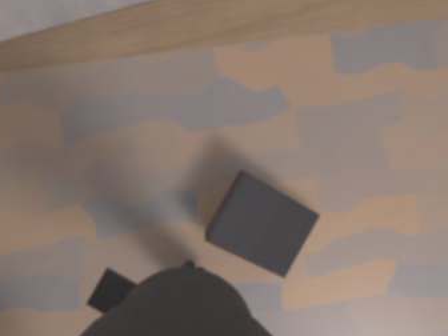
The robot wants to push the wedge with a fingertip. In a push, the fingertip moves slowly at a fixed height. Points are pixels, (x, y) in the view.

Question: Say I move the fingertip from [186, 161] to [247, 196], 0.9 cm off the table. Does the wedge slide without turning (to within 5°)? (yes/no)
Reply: no
